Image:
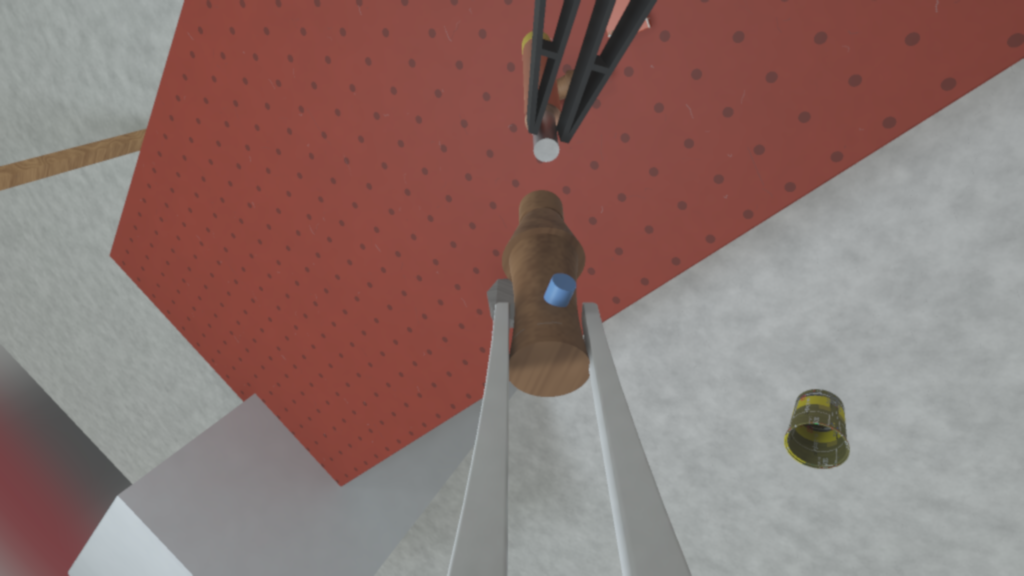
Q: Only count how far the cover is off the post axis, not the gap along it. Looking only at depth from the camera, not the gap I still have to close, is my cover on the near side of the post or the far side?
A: It's on the far side.
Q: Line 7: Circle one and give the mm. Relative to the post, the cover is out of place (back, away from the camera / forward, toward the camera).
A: Back, away from the camera, 8.0 mm
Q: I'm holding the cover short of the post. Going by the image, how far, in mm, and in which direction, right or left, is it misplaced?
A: 3.7 mm, left
